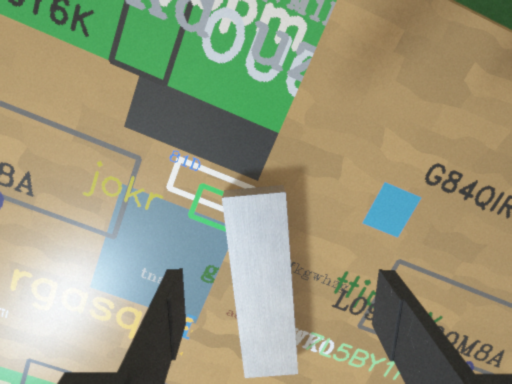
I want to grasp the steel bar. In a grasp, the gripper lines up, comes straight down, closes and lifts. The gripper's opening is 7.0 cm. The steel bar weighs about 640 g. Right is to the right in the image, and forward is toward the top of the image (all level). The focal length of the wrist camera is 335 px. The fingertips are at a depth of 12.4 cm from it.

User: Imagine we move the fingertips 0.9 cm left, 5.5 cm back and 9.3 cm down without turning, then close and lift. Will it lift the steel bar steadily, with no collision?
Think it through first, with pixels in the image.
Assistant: Open fingertips: [203, 285] and [306, 285]
Their height above the table: 0.6 cm
Way in: clear.
The fingers overlap it by 1.0 cm from their tips.
Width at the pads: 3.9 cm
Once gripped, the pads press on it head-on.
Weight: about 640 g
Center of mass: [263, 286], 0.0 cm horizontally from the middle of where it's gripped
The pads can hold that.
Answer: Yes

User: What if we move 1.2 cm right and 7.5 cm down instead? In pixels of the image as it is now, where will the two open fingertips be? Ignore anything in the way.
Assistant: [231, 219] and [350, 220]

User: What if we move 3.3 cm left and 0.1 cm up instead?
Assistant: [94, 298] and [286, 299]

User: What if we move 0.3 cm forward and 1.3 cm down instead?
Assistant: [190, 271] and [364, 272]

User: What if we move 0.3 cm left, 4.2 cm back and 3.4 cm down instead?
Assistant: [197, 327] and [337, 328]
